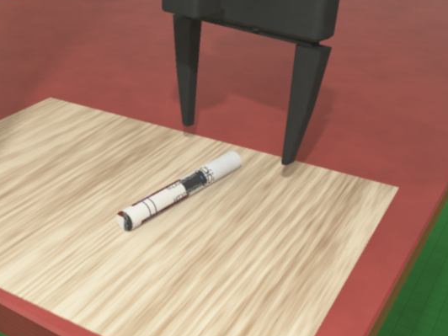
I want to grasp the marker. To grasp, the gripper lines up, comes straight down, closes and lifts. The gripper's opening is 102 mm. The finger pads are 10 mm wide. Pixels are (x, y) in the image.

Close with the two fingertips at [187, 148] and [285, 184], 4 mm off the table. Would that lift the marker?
Yes.
